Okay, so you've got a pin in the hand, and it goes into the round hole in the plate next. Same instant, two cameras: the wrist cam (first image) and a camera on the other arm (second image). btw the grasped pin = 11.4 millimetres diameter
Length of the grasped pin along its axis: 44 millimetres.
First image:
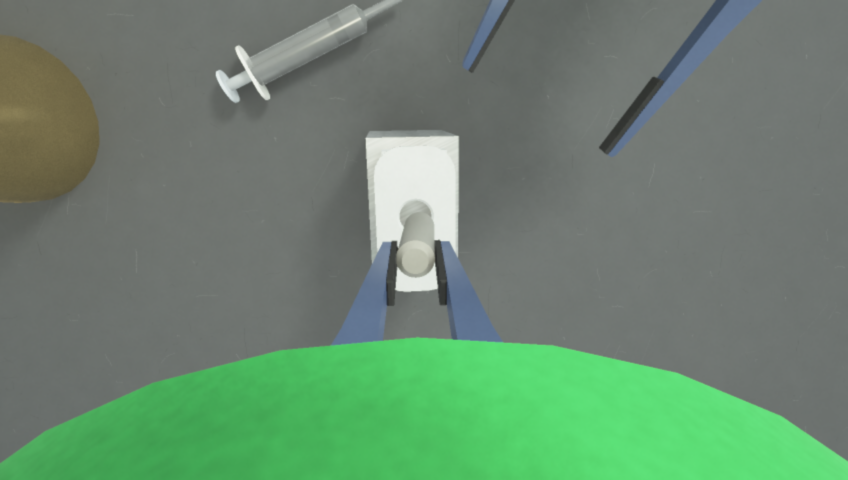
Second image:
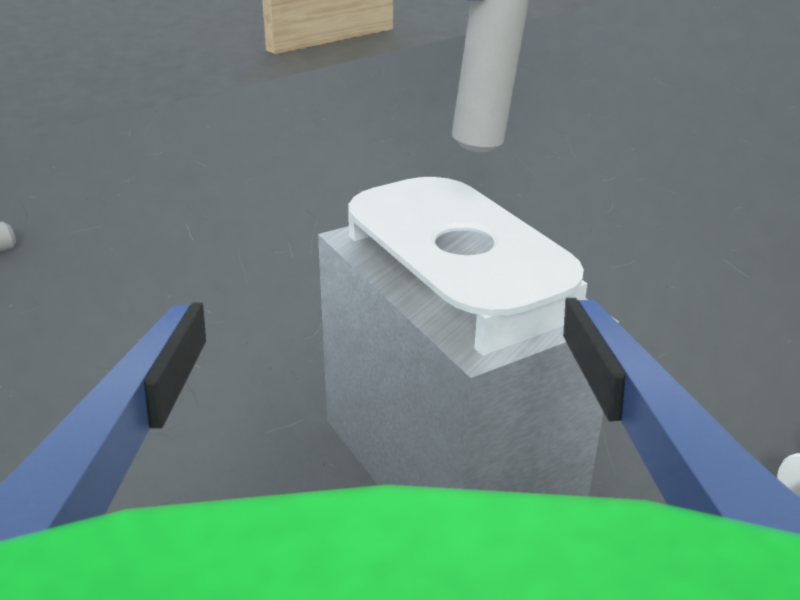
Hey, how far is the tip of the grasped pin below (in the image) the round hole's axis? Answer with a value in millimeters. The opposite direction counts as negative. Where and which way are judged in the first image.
-2.2
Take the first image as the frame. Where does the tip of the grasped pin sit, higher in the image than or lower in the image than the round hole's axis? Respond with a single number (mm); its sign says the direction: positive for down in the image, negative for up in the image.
-2.2
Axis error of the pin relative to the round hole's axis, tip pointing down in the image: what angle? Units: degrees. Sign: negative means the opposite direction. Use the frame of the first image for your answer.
+1
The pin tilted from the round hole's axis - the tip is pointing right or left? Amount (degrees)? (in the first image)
Right, 6 deg
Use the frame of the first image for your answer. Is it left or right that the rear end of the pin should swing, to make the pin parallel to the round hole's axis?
Right
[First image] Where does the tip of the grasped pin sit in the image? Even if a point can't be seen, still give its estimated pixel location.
[419, 225]
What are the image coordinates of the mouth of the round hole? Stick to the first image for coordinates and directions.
[415, 216]
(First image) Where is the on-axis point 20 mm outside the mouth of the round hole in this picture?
[419, 228]
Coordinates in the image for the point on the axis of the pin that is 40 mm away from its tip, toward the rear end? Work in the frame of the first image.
[415, 256]
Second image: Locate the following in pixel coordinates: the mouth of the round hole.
[464, 238]
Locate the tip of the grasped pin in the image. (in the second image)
[476, 145]
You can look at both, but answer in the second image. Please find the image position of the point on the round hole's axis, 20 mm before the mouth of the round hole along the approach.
[469, 159]
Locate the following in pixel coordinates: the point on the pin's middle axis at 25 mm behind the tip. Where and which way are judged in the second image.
[495, 29]
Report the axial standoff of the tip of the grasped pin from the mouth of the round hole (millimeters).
24.1 mm
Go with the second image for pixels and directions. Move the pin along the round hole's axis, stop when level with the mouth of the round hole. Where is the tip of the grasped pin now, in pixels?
[470, 242]
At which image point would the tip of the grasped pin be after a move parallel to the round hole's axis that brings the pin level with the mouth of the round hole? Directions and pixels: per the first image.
[415, 211]
